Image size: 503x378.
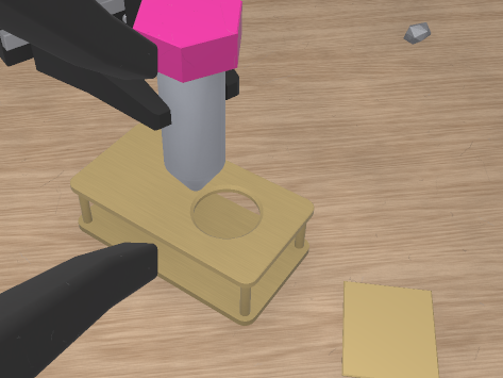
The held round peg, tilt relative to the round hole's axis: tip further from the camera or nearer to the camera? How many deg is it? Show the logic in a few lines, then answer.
Tip at (195, 185)
50 mm back along its center line: (192, 100)
If it were straight, that would be at (192, 100)
The difference has a component of 0.0 px further from the camera
At about 1.51 px/mm, that's 0.0 / 1.51 = 0.0 mm
Its rear end leans asin(0.0 / 50) = 0° that way
So: 0 deg

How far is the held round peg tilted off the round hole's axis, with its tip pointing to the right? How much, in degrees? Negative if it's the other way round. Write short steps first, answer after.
Tip at (195, 185)
50 mm back along its center line: (192, 100)
If it were straight, that would be at (192, 100)
The difference has a component of 0.0 px to the right
At about 2.43 px/mm, that's 0.0 / 2.43 = 0.0 mm
Its rear end leans asin(0.0 / 50) = 0° that way
So: 0

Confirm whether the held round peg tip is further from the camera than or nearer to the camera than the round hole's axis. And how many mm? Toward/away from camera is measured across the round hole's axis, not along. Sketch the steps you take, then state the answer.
Tip at (195, 185), round hole at (226, 210)
Gap along the axis ≈ 24.1 mm
Pushed straight in, it lands at (197, 220)
Its miss has a component of 9.1 px nearer to the camera
Scale that way ≈ 1.52 px/mm
Offset = 9.1 / 1.52 = 6.0 mm
So: 6.0 mm nearer

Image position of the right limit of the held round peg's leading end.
(203, 185)

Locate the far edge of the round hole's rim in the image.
(225, 186)

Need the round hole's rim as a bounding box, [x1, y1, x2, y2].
[193, 186, 260, 236]

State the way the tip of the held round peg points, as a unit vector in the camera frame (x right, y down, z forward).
[0.00, 0.73, 0.69]

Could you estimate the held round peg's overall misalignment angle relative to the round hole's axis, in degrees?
0
